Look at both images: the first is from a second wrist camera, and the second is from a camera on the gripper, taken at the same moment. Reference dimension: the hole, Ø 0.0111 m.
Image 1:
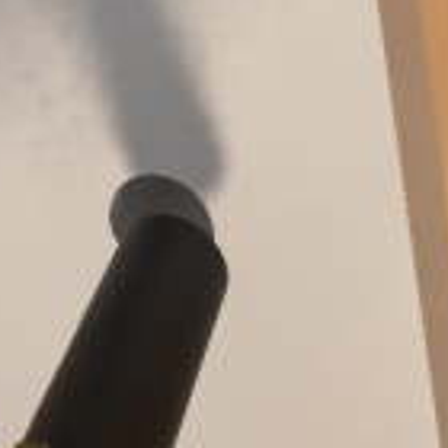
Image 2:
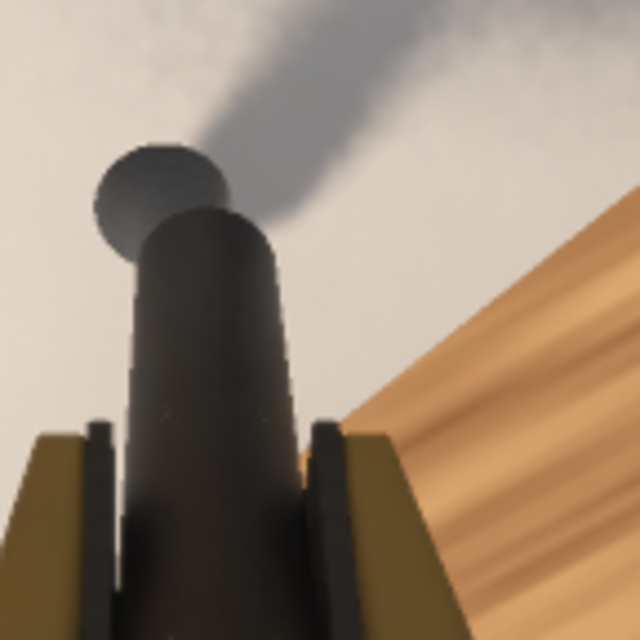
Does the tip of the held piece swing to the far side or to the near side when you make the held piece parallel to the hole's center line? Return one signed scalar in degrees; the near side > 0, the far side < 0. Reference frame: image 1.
-1

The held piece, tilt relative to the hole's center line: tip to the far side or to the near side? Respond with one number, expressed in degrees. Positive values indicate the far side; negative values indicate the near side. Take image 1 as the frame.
-1

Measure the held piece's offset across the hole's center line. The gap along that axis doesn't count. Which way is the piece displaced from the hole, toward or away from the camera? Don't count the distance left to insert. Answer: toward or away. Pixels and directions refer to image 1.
toward

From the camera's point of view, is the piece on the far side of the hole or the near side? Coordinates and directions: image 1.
The near side

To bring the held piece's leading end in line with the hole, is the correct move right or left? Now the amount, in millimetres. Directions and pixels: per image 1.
left, 2.5 mm

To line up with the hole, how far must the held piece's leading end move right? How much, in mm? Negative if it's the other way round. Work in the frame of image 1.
-2.5

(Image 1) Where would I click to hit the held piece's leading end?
x=172, y=266

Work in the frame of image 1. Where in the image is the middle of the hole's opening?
x=160, y=225

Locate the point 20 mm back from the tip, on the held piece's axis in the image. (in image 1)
x=106, y=427

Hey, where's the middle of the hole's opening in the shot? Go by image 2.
x=163, y=207

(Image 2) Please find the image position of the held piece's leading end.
x=206, y=271

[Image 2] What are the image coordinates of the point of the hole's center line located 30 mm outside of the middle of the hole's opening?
x=165, y=398

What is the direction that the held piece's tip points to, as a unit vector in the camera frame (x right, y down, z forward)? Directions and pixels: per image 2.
[0.03, -0.39, 0.92]

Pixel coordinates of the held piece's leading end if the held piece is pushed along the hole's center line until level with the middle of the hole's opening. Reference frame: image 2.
x=203, y=228

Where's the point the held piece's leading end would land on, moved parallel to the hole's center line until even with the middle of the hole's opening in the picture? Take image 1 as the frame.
x=192, y=217

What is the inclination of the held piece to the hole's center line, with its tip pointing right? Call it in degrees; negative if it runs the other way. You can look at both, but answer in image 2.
1
